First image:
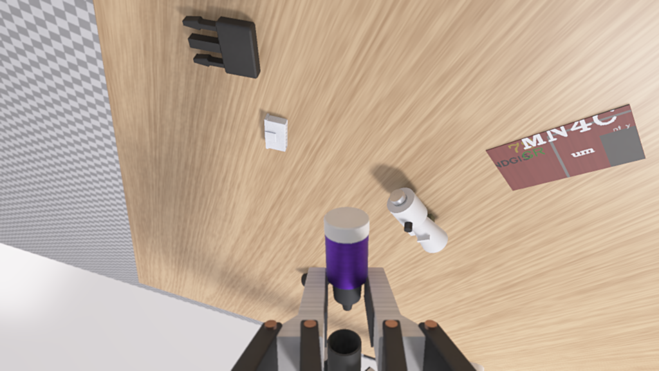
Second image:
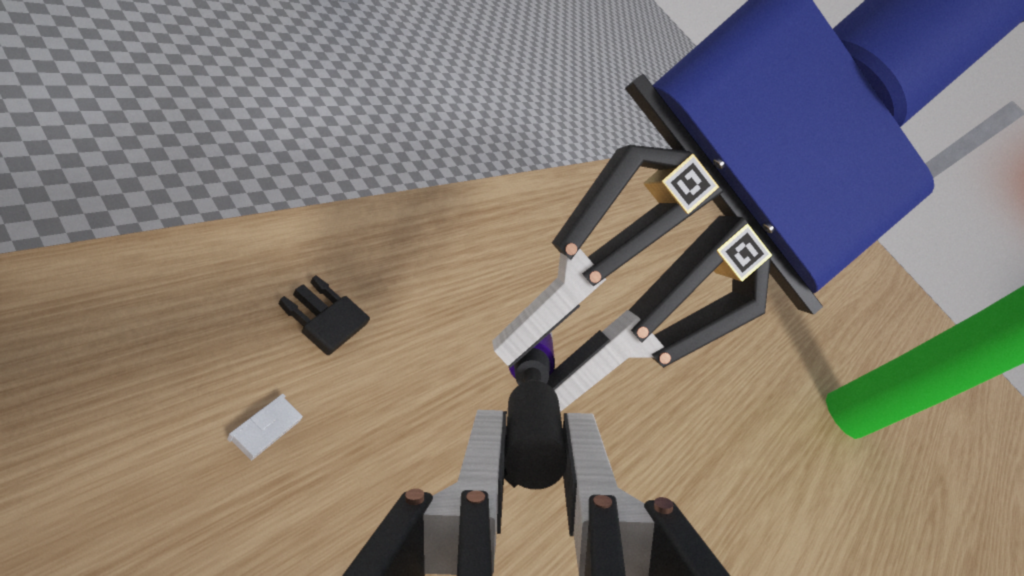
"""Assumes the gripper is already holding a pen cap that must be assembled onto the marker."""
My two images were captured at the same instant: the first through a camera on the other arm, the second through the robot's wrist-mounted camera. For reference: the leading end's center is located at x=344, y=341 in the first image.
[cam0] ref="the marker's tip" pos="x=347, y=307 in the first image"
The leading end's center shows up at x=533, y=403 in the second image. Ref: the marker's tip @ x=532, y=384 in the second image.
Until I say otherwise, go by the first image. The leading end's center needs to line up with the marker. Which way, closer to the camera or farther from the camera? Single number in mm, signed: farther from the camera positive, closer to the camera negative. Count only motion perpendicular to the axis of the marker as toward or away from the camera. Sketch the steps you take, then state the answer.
The first image: leading end at x=344, y=341, marker at x=347, y=307
The second image: leading end at x=533, y=403, marker at x=532, y=384
Let g be the gap along the axis, d the offset away from the first image's camera, and s the offset to the right in the first image
s ≈ -1.8 mm
In the first image it looks 17.4 mm out along the axis: 0.73 g - 0.68 d = 17.4
In the second image it looks 7.1 mm out along the axis: 0.43 g + 0.59 d + 0.69 s = 7.1
Solving: g = 22.0 mm, d = -1.9 mm
So: 1.9

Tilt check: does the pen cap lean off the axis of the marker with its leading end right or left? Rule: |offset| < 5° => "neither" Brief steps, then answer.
Leading end at x=344, y=341
20 mm back along its center line: x=344, y=367
If it were straight, that would be at x=344, y=367
The difference has a component of 0.2 px left
At about 1.76 px/mm, that's 0.2 / 1.76 = 0.1 mm
Its rear end leans asin(0.1 / 20) = 0° that way
So: neither

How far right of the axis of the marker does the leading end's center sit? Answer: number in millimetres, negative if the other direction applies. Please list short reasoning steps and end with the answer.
Leading end at x=344, y=341, marker at x=347, y=307
Gap along the axis ≈ 22.0 mm
Pushed straight on, it lands at x=343, y=310
Its miss has a component of 3.4 px left
Scale that way ≈ 1.91 px/mm
Offset = 3.4 / 1.91 = 1.8 mm
So: -1.8
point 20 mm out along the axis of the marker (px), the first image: x=347, y=336
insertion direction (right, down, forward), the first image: [-0.02, -0.91, -0.41]
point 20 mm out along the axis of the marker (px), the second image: x=532, y=407
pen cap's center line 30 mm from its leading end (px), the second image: x=535, y=447
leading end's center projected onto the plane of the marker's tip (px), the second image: x=532, y=378

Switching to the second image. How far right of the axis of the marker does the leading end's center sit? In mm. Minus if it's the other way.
0.3

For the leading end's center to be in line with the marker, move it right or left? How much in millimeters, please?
left, 0.3 mm
